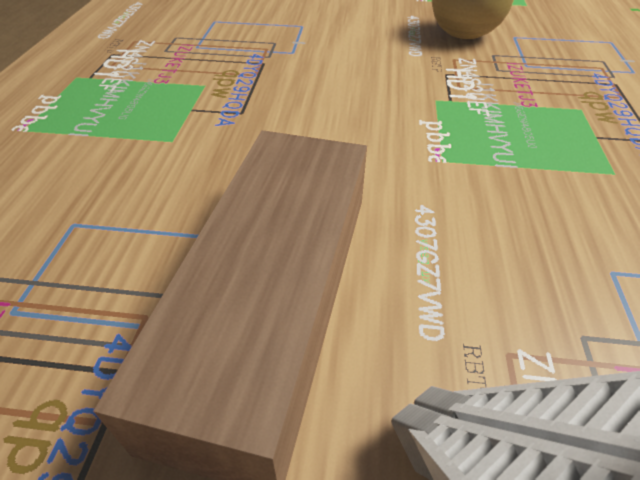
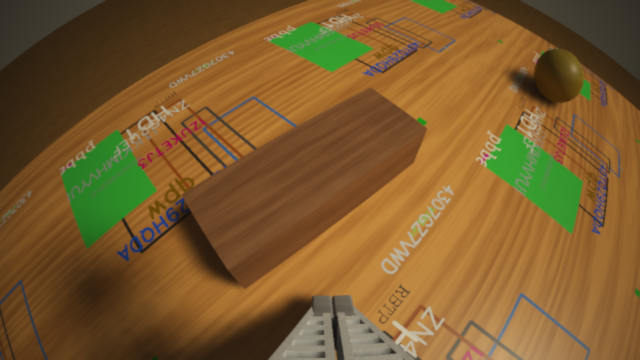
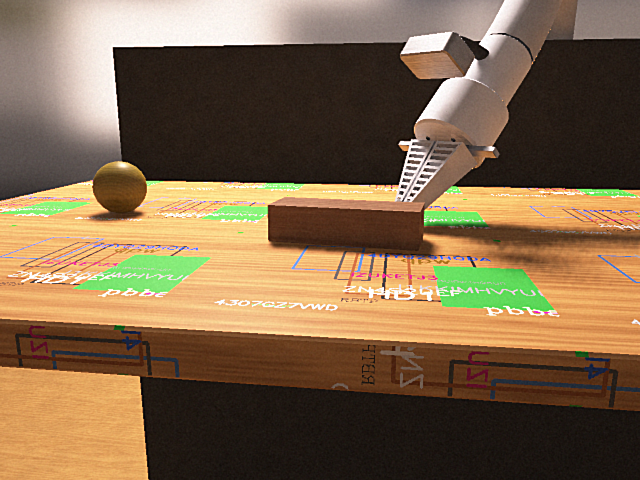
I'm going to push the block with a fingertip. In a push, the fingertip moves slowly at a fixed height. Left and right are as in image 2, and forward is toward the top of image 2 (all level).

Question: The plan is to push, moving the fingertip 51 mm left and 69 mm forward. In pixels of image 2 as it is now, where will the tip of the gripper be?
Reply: (242, 189)

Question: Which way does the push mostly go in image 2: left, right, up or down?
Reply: up

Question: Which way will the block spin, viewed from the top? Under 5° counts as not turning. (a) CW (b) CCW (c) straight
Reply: a

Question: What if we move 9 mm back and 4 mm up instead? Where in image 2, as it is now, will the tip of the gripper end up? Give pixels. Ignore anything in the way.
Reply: (331, 329)
